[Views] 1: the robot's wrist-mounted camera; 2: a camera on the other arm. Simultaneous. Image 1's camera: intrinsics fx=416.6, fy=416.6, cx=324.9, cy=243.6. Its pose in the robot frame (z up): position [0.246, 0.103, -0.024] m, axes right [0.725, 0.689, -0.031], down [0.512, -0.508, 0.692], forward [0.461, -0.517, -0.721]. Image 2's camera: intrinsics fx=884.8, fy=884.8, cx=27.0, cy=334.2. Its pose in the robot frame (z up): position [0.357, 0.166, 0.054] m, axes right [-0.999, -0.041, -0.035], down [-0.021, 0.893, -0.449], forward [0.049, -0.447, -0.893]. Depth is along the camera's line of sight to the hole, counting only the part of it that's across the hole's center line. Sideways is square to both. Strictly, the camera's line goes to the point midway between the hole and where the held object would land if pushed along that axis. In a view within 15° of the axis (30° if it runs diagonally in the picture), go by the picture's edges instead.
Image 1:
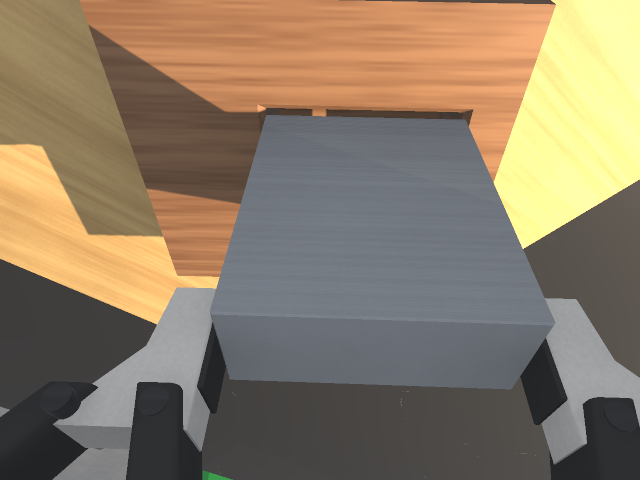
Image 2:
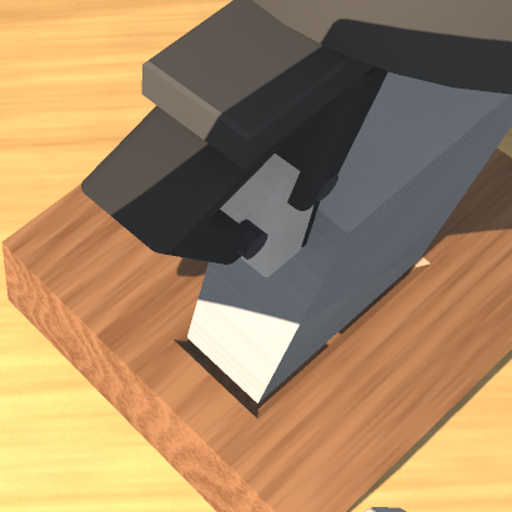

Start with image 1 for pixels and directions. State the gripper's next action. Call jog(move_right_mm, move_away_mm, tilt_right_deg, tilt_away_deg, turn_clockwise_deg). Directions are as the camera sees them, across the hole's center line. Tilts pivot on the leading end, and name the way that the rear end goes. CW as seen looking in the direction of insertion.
jog(-0.3, -0.1, 0, 0, 0)
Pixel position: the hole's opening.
(361, 148)
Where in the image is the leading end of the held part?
(362, 151)
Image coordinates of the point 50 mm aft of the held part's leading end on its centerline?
(369, 267)
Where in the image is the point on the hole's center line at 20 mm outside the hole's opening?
(363, 185)
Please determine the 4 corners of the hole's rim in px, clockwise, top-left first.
(264, 110), (464, 115), (447, 181), (271, 177)
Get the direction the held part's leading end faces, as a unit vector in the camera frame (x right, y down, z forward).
[0.03, -0.69, 0.72]
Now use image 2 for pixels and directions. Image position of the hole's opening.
(304, 300)
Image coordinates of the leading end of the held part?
(304, 298)
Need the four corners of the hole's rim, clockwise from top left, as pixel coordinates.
(184, 339), (345, 205), (419, 263), (257, 408)
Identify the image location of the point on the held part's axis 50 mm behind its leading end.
(367, 174)
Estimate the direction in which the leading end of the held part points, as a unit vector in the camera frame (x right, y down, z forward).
[0.03, 0.45, 0.89]
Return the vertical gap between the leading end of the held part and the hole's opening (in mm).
1.4 mm
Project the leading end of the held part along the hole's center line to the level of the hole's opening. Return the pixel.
(303, 301)
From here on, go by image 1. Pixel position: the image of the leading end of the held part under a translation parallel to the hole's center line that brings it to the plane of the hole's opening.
(362, 148)
